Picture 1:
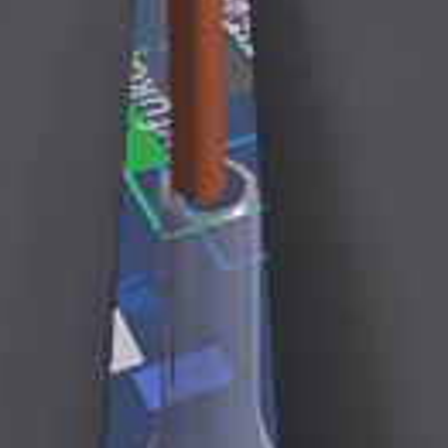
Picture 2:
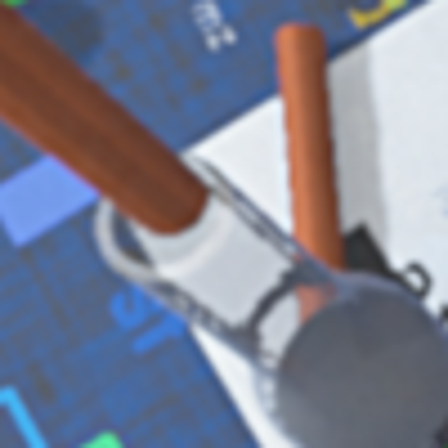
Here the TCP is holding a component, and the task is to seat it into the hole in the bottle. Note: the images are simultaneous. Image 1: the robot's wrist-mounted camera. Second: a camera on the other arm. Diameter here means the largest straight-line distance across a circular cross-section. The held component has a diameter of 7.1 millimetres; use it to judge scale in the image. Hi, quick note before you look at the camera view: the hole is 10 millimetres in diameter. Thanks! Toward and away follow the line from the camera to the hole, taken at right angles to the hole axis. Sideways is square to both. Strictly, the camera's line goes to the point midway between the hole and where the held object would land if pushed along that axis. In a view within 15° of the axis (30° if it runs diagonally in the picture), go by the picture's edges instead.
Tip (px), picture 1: (197, 182)
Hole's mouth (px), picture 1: (207, 185)
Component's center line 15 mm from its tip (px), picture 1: (196, 75)
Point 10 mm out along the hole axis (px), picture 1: (206, 115)
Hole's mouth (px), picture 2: (163, 215)
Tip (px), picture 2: (171, 201)
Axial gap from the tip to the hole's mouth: 1.0 mm
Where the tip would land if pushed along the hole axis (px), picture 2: (176, 205)
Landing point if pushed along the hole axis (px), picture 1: (198, 189)

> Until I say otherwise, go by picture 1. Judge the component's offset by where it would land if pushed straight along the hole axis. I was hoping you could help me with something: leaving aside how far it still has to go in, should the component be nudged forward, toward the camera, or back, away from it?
back

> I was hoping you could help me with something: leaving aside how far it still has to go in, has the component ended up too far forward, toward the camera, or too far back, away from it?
forward

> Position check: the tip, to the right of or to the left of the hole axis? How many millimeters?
Left, 1.2 mm
